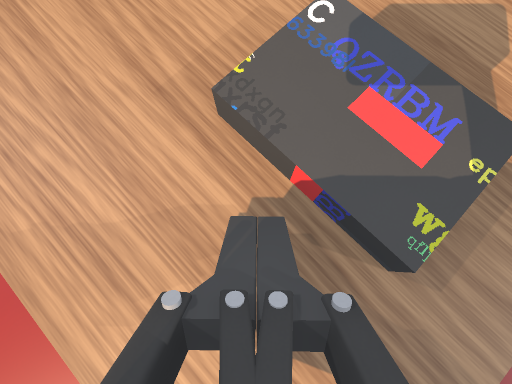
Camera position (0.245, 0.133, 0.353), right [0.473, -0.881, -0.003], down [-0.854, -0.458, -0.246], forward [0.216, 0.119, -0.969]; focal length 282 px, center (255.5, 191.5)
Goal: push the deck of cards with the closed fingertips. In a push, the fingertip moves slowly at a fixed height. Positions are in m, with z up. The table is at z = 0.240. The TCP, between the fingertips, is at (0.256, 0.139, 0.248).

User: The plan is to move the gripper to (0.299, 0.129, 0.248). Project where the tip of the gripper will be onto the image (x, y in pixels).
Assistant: (330, 146)

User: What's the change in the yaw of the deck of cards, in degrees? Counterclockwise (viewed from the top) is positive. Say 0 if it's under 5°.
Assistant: 0
